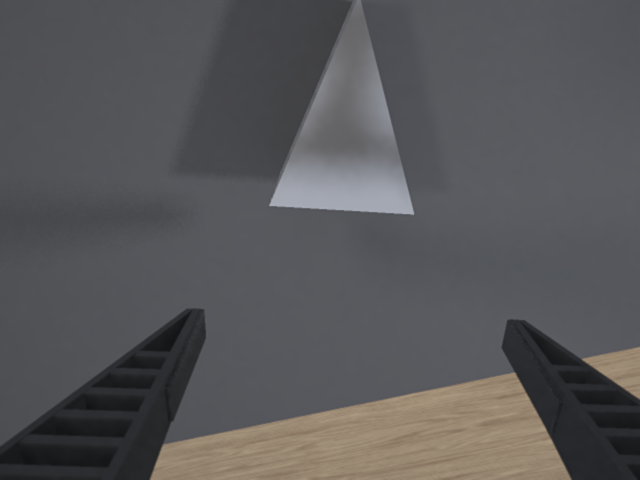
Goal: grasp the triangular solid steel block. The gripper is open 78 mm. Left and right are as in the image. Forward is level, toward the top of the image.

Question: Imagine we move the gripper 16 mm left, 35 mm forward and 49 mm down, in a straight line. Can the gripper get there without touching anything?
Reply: Yes.

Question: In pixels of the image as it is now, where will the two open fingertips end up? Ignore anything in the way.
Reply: (181, 148) and (422, 156)
